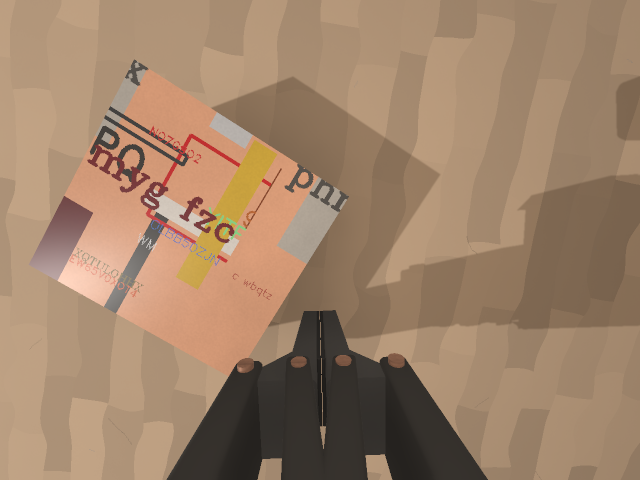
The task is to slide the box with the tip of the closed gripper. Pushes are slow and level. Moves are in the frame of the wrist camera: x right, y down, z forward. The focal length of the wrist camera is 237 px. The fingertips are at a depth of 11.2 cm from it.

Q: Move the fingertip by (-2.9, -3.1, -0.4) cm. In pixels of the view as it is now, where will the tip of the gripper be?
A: (257, 270)

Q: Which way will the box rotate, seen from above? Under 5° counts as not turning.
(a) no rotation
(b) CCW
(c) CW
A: a

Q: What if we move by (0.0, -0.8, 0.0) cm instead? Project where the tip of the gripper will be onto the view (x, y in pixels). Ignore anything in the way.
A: (320, 317)

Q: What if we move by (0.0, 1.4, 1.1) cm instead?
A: (320, 353)
